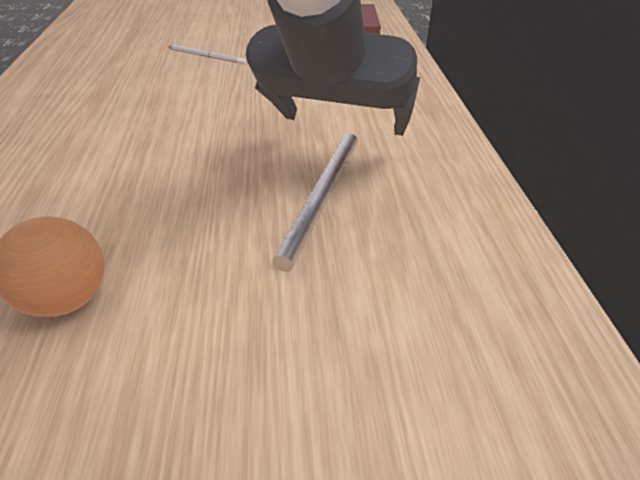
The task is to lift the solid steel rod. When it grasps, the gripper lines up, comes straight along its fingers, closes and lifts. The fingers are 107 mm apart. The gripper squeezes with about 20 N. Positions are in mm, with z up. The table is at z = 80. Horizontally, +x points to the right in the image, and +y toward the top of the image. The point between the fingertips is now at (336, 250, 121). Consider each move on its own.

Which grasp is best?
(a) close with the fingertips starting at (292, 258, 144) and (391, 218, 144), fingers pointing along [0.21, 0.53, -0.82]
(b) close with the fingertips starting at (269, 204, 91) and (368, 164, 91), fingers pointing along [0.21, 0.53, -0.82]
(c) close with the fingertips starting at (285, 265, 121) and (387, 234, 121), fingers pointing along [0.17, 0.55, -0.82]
(b)

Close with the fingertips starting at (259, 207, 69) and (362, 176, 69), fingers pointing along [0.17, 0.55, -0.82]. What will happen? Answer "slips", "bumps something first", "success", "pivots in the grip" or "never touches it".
bumps something first

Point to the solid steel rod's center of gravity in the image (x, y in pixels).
(321, 192)

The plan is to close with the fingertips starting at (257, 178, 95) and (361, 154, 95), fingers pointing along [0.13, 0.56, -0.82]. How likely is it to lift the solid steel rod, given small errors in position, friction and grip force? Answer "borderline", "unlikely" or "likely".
borderline
